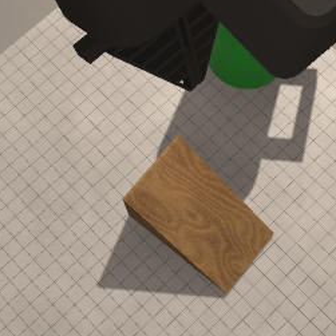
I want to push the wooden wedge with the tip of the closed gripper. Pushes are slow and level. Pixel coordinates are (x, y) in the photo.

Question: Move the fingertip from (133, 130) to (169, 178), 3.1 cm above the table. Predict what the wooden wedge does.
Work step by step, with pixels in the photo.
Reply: In the photo, it goes mostly down.
The center of mass is at (187, 207).
The push's line passes through the center of mass.
Pushing down, through the center of mass, slides it with almost no turn.
Answer: It slides along with almost no turn.
